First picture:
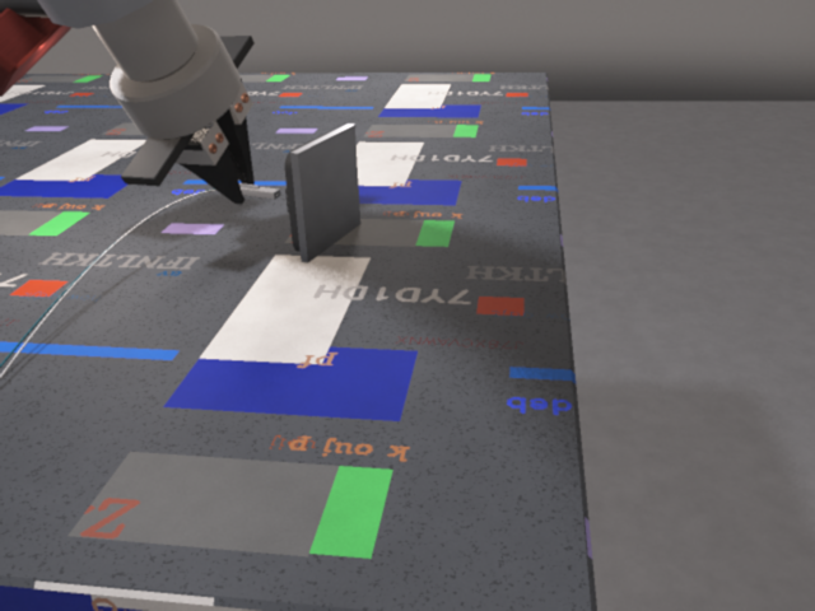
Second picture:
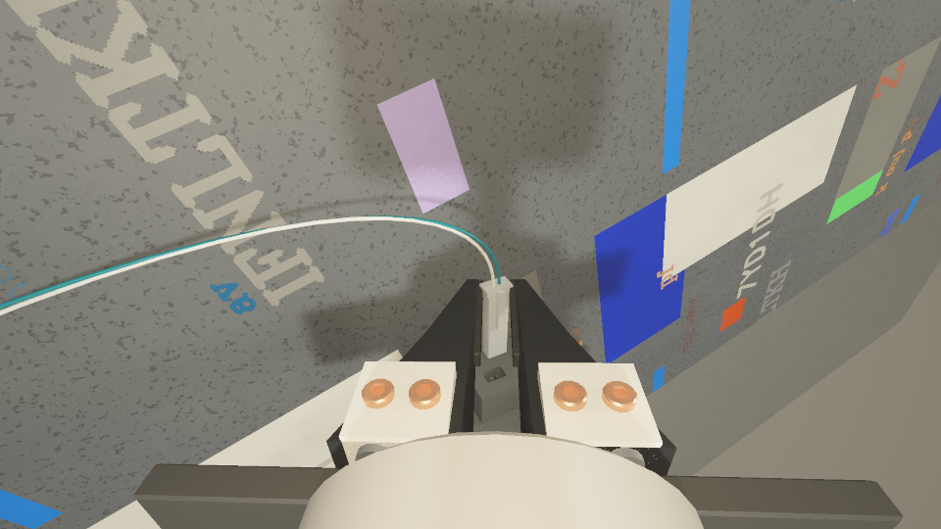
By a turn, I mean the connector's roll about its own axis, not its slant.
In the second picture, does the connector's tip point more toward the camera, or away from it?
Away
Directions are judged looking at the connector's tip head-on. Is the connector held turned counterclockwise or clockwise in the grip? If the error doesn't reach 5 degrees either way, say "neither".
Clockwise
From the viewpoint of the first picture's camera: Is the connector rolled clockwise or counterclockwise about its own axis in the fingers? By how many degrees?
29 degrees clockwise
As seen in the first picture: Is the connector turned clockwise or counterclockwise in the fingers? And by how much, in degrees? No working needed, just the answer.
29 degrees clockwise
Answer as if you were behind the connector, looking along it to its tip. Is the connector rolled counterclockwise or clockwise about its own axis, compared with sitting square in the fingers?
Counterclockwise
